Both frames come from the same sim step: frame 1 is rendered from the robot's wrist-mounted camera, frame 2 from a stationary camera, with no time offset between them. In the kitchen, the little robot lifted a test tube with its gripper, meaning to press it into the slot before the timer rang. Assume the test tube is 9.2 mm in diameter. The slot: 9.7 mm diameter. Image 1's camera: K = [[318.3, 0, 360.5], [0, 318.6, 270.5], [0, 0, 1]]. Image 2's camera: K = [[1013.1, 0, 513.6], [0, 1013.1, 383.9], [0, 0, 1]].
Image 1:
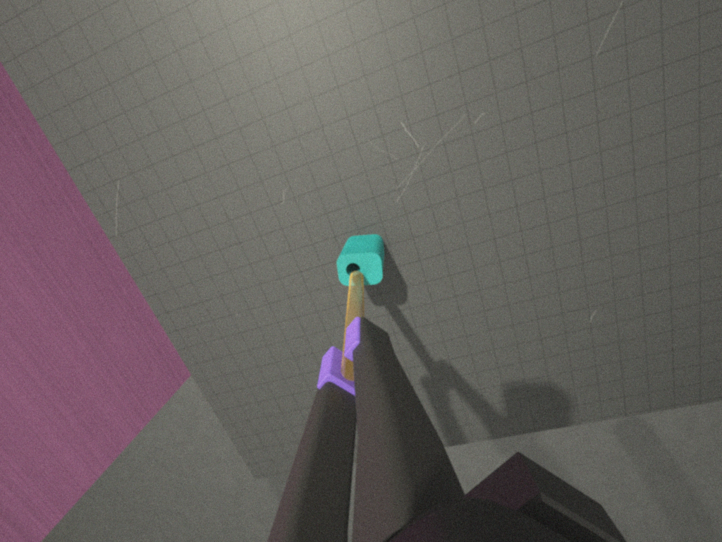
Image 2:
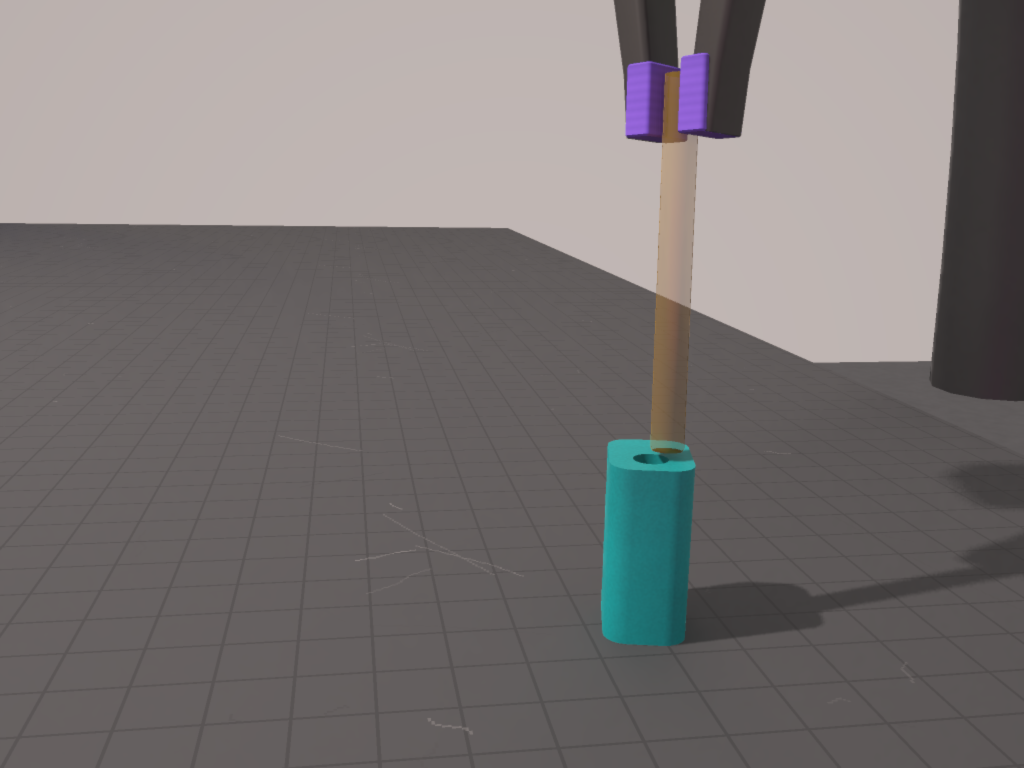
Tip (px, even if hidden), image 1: [356, 276]
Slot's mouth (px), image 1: [353, 269]
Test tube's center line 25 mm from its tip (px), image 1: [356, 291]
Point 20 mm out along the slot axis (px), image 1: [349, 281]
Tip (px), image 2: [667, 450]
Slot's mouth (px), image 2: [650, 459]
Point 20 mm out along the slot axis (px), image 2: [654, 386]
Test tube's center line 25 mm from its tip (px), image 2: [670, 358]
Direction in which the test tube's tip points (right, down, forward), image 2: [-0.02, 0.99, 0.13]
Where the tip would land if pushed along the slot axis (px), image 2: [666, 457]
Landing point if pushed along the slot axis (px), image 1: [356, 275]

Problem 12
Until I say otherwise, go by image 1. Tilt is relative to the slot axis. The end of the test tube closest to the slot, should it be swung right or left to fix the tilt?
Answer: It should be swung right.

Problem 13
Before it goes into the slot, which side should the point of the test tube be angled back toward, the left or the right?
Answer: It should be angled back toward the right.

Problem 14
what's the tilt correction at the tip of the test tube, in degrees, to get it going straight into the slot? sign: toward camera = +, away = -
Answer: +2.2°

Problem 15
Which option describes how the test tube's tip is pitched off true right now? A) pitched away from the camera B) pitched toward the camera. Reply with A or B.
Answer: A

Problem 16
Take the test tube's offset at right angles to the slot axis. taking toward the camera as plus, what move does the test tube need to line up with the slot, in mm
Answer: +3.3 mm

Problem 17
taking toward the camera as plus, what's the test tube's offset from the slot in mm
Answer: -3.3 mm

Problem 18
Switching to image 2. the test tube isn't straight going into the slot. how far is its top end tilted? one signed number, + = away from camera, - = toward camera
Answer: +5.3°
